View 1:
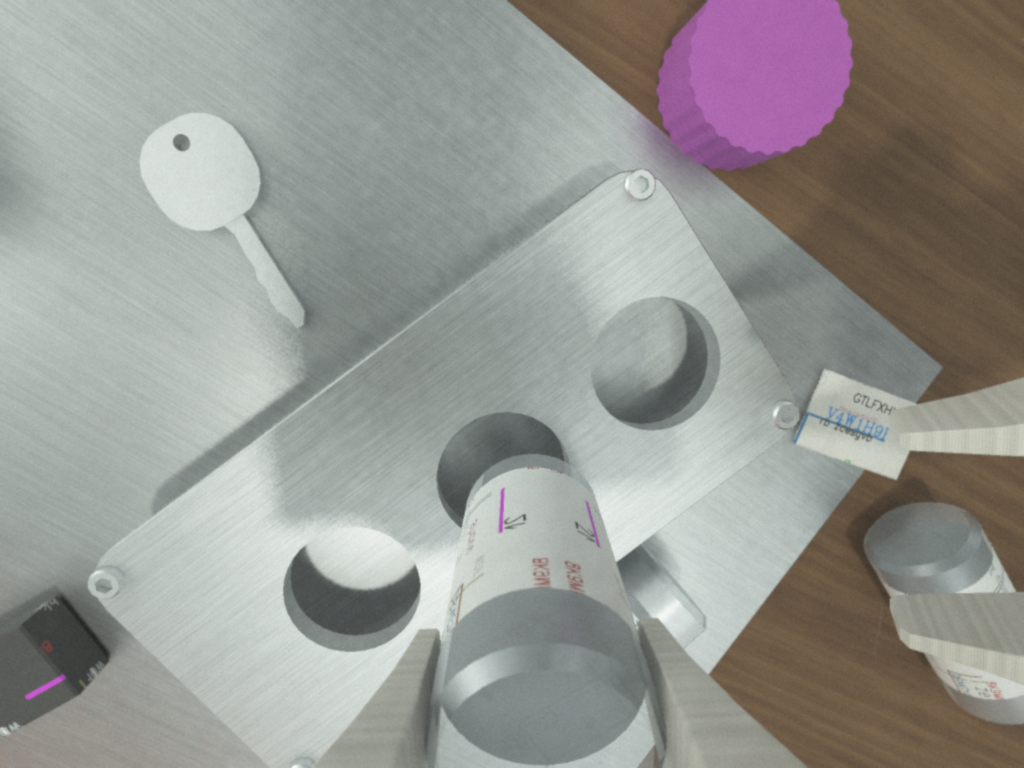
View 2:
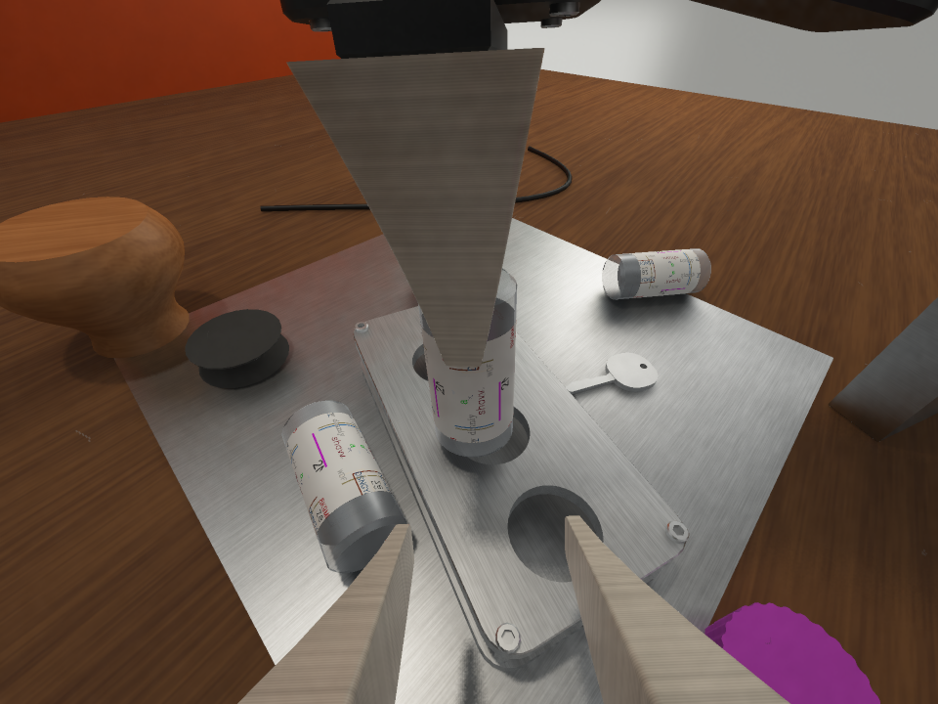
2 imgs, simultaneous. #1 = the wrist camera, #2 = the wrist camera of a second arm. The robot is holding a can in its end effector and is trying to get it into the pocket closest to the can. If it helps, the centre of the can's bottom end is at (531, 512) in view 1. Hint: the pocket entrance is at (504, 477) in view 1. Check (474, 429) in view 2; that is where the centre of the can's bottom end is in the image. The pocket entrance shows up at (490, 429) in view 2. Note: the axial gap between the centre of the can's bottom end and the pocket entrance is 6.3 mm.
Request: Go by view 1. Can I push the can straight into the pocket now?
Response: No. Tilt the can's rear end 8° right and 2° to the near side, pivoting on its leading end. Shift the can 3 mm left and 8 mm to the near side. Then slide it straight in.
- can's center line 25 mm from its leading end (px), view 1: (535, 575)
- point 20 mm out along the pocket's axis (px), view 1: (515, 510)
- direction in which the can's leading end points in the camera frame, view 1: [0.01, -0.25, 0.97]
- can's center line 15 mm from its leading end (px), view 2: (472, 401)
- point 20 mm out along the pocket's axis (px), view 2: (493, 398)
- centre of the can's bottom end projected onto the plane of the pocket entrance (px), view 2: (473, 438)
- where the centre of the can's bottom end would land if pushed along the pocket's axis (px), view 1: (527, 501)
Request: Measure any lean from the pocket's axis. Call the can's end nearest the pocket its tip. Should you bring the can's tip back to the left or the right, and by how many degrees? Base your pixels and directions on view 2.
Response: The left, 4°
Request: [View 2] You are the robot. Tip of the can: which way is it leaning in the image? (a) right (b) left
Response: a
